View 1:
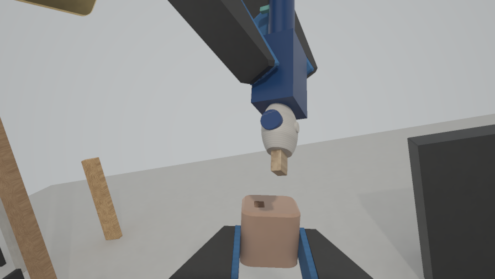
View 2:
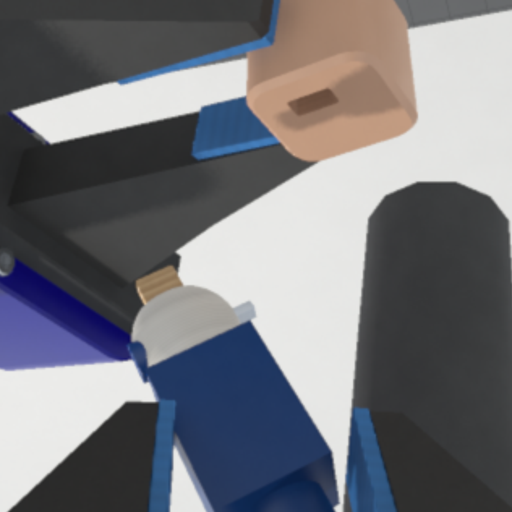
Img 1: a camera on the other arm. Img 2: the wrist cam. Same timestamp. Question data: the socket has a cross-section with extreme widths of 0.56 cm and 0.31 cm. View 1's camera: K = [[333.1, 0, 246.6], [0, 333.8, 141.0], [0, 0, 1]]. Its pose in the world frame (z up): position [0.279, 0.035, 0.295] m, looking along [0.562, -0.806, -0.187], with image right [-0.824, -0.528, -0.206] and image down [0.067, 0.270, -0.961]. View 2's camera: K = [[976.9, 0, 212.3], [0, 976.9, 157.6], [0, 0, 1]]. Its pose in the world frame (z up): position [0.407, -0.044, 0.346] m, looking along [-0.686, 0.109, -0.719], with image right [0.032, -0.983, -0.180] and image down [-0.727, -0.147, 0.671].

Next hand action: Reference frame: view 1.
Swing the held insert's rear end 29° towards the camera, pivoting on its tip. Turn it 25° counterclockwise, as seen from its rear end. Shift the held insert 5 mm left and 23 mm away from the camera. Then push it straight in.
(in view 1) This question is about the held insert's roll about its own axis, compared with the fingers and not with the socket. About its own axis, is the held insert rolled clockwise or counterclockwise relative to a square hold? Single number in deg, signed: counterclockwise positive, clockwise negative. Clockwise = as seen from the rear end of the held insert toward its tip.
13
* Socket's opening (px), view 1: (259, 204)
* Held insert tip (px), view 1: (279, 173)
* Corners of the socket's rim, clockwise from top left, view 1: (254, 200), (264, 201), (264, 207), (254, 207)
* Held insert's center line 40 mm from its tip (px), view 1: (281, 26)
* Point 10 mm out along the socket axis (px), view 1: (260, 171)
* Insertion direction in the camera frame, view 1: [-0.04, 0.99, 0.16]
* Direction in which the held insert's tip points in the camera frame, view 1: [-0.05, 0.94, -0.34]
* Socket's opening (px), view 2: (313, 102)
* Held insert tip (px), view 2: (155, 278)
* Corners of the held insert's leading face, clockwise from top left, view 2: (134, 280), (172, 264), (175, 277), (138, 293)
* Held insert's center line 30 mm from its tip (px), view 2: (264, 480)
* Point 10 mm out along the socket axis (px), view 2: (315, 172)
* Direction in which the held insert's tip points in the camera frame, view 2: [-0.40, -0.57, 0.72]
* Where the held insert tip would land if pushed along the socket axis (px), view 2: (163, 171)
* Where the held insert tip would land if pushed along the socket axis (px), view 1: (275, 239)
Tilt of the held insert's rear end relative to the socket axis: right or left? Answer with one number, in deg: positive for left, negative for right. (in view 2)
-25
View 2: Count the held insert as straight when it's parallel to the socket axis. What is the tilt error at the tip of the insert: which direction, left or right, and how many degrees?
Left, 25°
